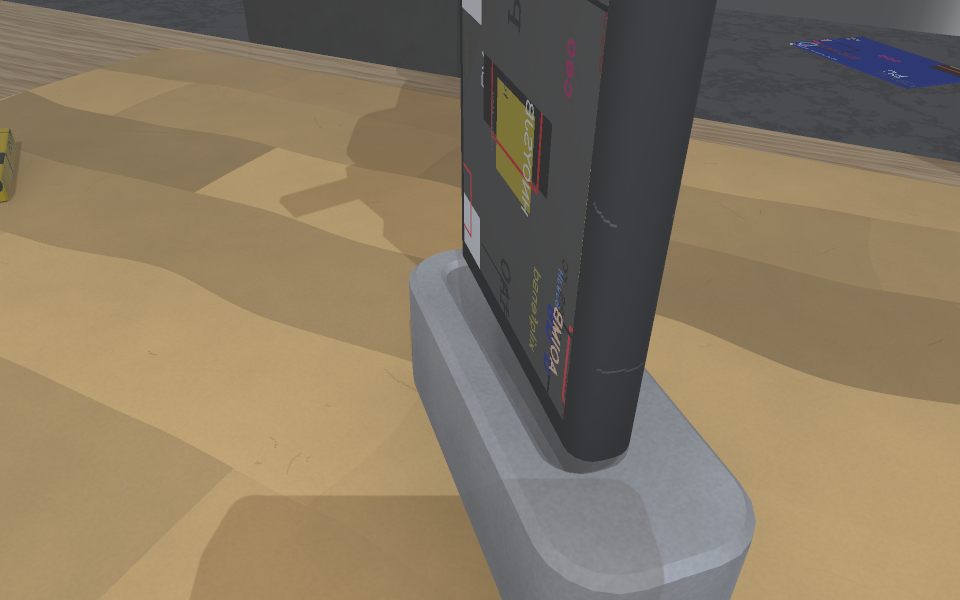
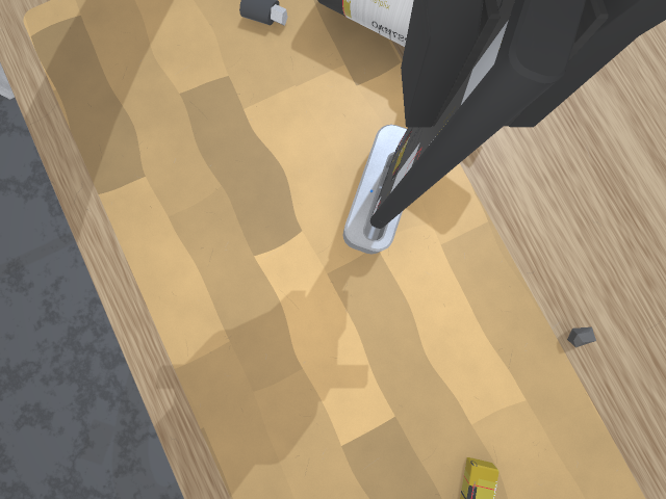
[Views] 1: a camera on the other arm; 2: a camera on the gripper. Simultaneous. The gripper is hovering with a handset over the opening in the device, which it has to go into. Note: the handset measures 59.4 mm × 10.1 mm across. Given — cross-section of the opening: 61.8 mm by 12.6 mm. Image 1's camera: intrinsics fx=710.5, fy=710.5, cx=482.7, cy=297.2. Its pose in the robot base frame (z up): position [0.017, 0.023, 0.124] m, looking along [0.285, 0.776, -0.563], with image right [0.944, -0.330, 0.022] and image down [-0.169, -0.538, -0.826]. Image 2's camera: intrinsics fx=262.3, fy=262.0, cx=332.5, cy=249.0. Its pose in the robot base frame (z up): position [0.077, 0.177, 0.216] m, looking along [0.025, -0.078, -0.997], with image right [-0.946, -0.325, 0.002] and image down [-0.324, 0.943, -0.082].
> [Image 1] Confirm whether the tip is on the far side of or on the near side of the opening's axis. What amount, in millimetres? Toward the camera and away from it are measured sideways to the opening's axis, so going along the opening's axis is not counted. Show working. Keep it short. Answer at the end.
Image 1: tip at [532, 333], opening at [520, 344]
Image 2: tip at [390, 186], opening at [386, 196]
Let g be the gap along the axis, d the offset away from image 1's camera, and s the offset to the right in image 1
s ≈ 2.0 mm
In image 1 it looks 2.0 mm out along the axis: 0.79 g + 0.61 d - 0.01 s = 2.0
In image 2 it looks 6.8 mm out along the axis: 0.34 g - 0.93 d + 0.13 s = 6.8
Solving: g = 6.2 mm, d = -4.8 mm
=> 4.8 mm to the near side

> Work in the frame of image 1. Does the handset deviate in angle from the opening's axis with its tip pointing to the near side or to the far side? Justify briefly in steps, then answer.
If it were straight, the handset would be seen about 53° from end-on
It's seen about 50° from end-on
Its upper end leans 53 - 50 = 3° to the near side, so its tip points to the far side
=> far side

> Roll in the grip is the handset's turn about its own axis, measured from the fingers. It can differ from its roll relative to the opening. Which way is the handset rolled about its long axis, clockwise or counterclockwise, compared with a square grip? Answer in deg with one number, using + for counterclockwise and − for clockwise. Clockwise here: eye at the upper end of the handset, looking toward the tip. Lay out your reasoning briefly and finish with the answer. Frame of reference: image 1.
Across its tip, its midline runs from [509, 338] to [555, 329]
Square in the fingers, that would run from [513, 343] to [551, 324]
So it's rolled about 21° clockwise
=> -21

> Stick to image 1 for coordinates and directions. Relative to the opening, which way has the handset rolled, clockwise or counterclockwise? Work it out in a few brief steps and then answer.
Across its tip, its midline runs from [509, 338] to [555, 329]
Matched to the opening, that would run from [509, 338] to [555, 328]
So it's rolled about 2° clockwise
=> clockwise
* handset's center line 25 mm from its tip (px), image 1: [540, 208]
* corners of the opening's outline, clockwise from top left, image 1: [440, 265], [495, 256], [633, 454], [558, 474]
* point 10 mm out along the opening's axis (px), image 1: [523, 299]
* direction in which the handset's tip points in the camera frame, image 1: [-0.01, 0.80, 0.60]
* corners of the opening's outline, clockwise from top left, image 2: [391, 151], [408, 157], [380, 242], [362, 235]
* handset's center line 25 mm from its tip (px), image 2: [402, 170]
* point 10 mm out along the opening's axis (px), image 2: [389, 191]
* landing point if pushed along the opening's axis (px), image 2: [388, 189]
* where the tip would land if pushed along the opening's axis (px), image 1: [530, 361]

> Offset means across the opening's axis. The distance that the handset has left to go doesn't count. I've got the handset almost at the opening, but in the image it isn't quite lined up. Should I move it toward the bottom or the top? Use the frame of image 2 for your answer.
bottom

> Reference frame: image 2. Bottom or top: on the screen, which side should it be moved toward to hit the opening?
bottom

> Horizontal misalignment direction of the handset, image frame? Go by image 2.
right

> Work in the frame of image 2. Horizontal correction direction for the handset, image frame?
left
